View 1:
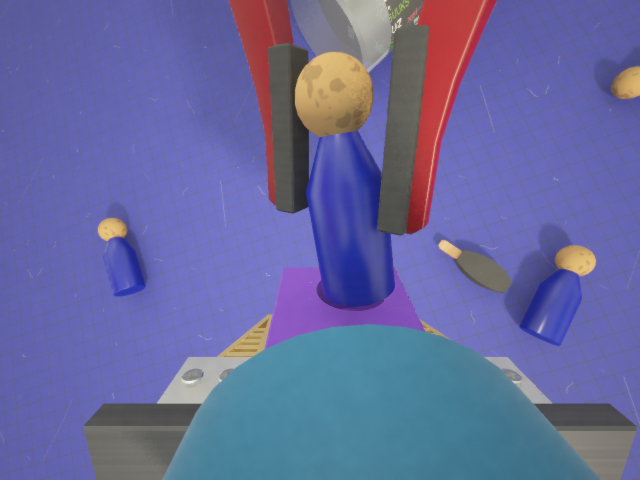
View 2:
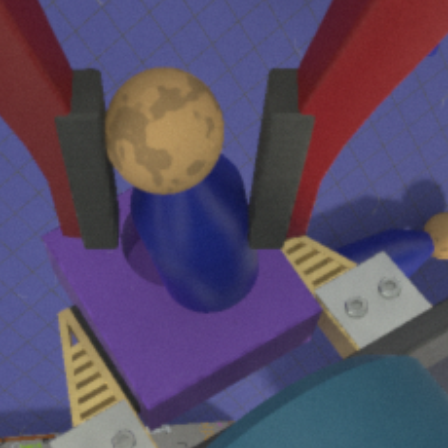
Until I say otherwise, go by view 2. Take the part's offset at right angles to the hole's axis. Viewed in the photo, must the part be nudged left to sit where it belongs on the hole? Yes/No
Yes
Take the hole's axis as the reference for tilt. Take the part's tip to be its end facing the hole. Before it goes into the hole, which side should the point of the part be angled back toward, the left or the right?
It should be angled back toward the left.
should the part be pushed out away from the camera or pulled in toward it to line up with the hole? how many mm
pushed out away from the camera, 10.6 mm
